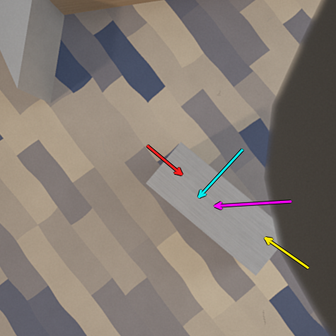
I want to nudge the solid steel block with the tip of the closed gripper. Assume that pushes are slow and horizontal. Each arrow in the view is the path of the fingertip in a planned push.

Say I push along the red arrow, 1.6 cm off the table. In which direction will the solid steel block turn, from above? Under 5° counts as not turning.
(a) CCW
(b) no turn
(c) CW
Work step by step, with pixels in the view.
The push goes from [147, 146] to [181, 174].
In the view, it goes mostly right.
The center of mass is at [219, 206].
The push's line passes through the center of mass.
Pushing right, through the center of mass, slides it with almost no turn.
Answer: b
